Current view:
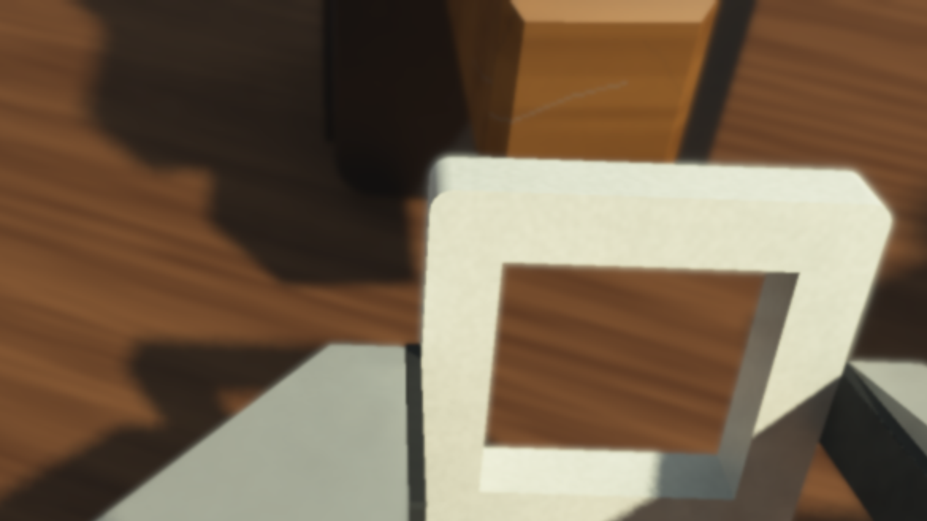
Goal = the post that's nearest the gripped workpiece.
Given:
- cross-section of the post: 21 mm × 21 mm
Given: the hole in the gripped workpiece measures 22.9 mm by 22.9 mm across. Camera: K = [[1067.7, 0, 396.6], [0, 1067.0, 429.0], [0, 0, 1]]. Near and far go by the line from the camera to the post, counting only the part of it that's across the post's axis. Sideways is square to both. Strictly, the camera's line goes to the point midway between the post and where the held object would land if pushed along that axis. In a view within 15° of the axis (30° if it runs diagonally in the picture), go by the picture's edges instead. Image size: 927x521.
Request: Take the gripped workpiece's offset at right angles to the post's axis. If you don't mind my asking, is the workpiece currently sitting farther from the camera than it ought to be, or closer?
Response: farther
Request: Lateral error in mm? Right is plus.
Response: -5.2 mm
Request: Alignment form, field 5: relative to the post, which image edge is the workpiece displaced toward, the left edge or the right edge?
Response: Left edge
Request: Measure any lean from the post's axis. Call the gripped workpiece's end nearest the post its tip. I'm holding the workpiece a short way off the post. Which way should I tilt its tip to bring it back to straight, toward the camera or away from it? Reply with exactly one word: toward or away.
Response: toward
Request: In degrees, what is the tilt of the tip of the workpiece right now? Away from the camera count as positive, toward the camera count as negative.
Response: +13°
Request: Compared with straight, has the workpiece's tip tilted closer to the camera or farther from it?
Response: Farther from the camera.
